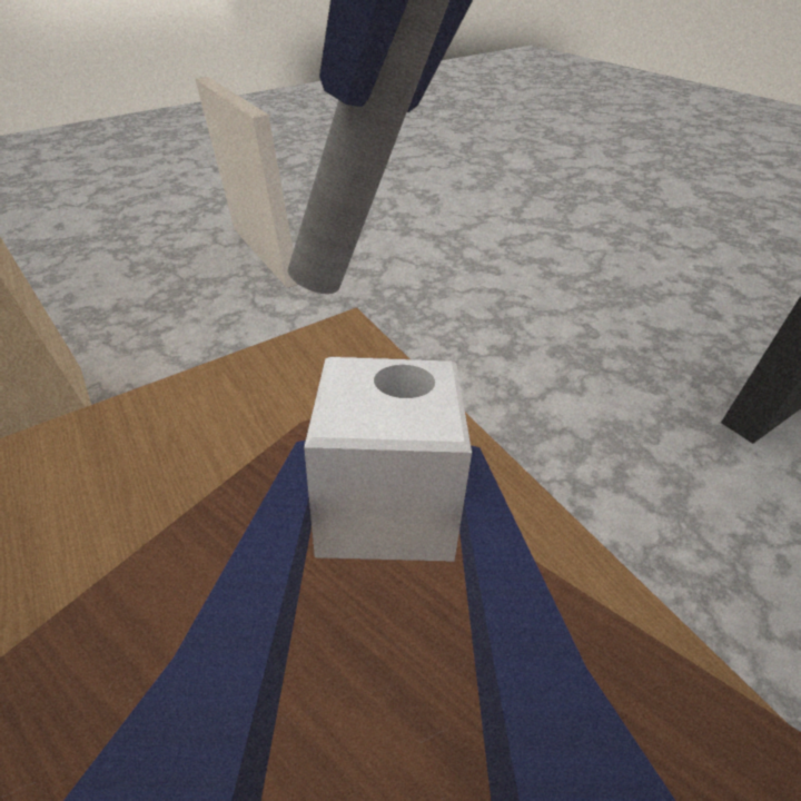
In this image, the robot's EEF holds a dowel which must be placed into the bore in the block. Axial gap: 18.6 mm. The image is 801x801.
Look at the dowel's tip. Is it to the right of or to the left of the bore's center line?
Left
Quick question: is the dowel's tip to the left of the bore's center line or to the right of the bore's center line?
Left
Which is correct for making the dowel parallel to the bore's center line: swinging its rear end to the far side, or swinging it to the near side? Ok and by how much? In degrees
6° to the far side
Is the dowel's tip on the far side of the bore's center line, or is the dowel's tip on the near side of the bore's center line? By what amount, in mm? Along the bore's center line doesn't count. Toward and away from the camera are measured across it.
14 mm to the far side
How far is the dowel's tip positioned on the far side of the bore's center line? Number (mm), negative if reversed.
14
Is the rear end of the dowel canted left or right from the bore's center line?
Right
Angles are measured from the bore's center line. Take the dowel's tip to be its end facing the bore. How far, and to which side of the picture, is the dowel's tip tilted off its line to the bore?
20° to the left
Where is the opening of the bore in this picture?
(404, 380)
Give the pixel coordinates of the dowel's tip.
(314, 278)
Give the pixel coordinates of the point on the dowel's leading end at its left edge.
(287, 269)
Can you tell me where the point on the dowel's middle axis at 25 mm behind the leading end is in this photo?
(351, 170)
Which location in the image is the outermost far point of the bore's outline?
(402, 364)
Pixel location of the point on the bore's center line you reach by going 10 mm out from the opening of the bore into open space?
(406, 342)
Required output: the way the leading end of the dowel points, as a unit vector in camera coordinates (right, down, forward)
[-0.39, 0.71, 0.59]
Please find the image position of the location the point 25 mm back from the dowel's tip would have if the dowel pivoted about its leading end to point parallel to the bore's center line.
(306, 157)
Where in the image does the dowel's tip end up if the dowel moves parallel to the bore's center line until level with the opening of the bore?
(318, 349)
